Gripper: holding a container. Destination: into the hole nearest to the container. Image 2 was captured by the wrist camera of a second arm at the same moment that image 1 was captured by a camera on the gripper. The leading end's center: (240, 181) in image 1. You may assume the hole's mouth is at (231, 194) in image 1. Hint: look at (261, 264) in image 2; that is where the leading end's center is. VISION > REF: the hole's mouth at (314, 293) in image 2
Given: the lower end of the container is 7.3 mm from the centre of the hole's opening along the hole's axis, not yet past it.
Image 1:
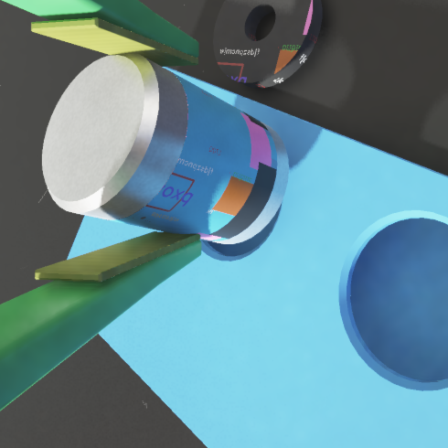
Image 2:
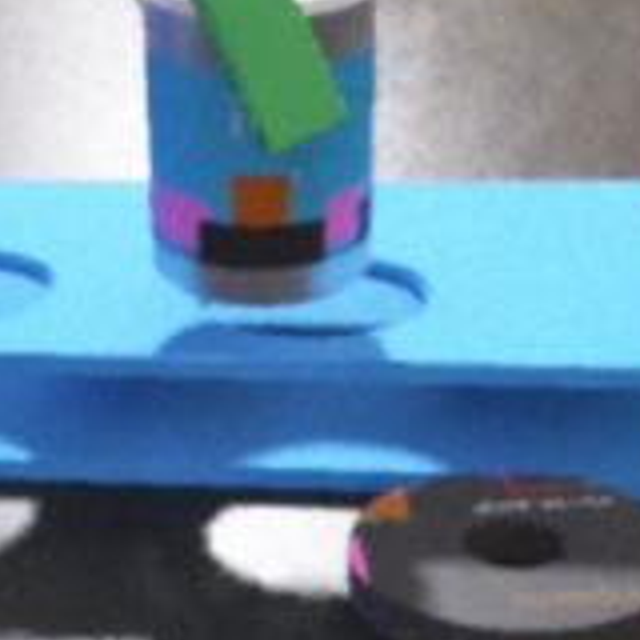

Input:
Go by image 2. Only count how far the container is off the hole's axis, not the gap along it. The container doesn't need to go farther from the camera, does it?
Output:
Yes, it does.

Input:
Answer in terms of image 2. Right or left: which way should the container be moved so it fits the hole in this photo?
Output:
right

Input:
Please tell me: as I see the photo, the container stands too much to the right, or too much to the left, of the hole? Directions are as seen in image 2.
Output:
Too much to the left

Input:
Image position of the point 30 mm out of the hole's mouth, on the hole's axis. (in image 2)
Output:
(311, 126)

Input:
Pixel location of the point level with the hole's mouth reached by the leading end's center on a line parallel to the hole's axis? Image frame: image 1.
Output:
(256, 185)

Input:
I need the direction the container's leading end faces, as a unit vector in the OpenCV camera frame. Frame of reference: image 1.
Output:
[0.50, 0.29, 0.81]

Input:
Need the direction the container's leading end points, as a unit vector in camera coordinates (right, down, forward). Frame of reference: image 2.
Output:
[0.02, 0.88, 0.48]

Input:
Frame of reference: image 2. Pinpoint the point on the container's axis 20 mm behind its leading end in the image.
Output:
(260, 155)

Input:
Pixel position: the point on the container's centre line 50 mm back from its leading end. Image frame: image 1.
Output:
(93, 126)

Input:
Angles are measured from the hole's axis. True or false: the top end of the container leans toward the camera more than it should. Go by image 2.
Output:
True

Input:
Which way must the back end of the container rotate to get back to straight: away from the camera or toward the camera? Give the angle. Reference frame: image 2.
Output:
Away from the camera, 5°

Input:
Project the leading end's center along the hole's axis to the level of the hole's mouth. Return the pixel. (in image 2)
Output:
(262, 304)
